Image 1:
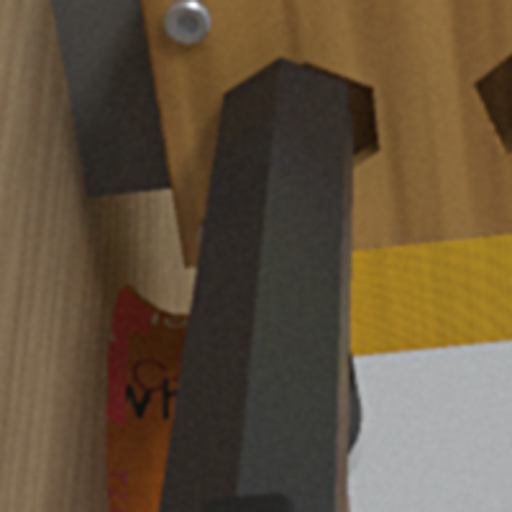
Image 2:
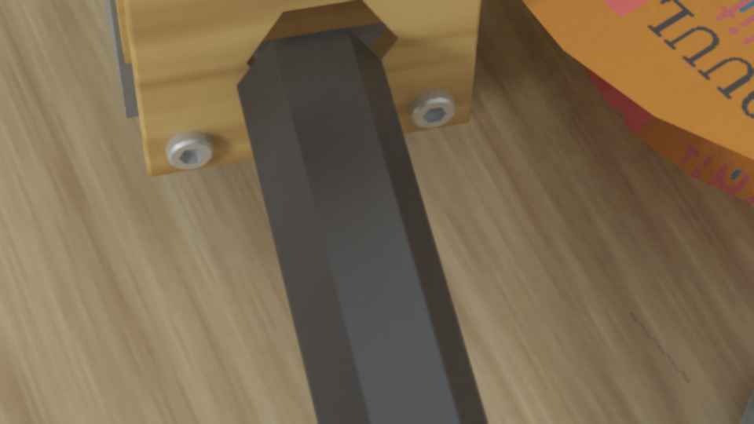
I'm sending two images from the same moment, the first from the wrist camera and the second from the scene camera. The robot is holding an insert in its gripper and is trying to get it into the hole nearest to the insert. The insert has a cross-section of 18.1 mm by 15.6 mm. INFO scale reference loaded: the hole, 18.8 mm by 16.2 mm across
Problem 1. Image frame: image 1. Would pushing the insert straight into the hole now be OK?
No. Tilt the insert's back end 3° right, pivoting on its tip. Shift the insert 0.0031 m right and 0.0016 m farther from the camera. Then push it straight in.
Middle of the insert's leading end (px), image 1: [289, 119]
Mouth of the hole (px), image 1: [313, 126]
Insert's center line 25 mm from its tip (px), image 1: [279, 227]
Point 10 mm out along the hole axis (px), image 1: [316, 166]
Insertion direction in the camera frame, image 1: [-0.01, -0.40, 0.91]
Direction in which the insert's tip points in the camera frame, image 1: [0.05, -0.41, 0.91]
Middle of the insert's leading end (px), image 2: [309, 73]
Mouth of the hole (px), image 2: [322, 50]
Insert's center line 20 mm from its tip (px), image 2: [345, 209]
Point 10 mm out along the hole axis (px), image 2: [340, 114]
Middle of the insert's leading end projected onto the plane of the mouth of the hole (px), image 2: [308, 69]
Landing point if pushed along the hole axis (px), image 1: [288, 116]

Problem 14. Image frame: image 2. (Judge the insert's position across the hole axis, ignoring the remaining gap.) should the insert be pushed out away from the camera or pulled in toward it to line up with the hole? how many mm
pulled in toward the camera, 2.7 mm

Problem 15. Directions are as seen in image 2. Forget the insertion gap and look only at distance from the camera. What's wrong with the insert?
Too far from the camera.

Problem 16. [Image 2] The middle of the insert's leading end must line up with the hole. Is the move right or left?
Right

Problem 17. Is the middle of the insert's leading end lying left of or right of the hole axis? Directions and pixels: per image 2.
Left
